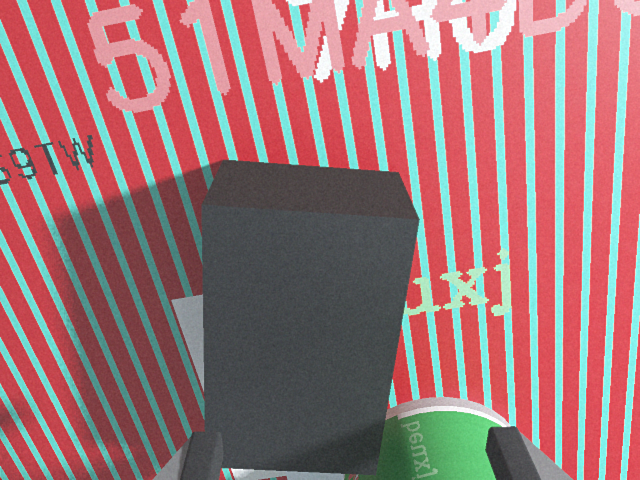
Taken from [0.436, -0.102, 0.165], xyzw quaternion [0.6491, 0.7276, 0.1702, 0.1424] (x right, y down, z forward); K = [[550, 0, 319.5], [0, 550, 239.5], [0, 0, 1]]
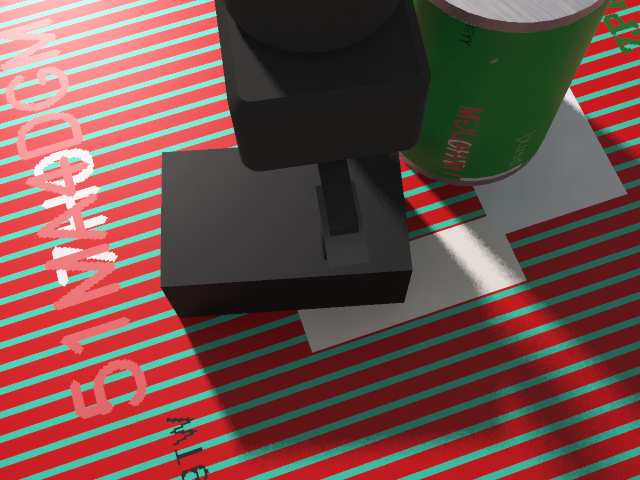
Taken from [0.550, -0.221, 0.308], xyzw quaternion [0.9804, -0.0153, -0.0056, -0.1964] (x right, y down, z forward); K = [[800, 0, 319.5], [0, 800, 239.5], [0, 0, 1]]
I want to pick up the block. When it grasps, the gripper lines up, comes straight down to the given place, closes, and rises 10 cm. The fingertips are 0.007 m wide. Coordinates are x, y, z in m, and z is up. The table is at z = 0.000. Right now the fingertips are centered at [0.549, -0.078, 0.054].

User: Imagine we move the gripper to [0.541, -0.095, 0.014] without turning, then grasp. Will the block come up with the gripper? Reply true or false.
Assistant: true

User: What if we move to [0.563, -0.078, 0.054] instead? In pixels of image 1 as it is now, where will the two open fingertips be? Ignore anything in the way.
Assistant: [220, 478] and [474, 474]
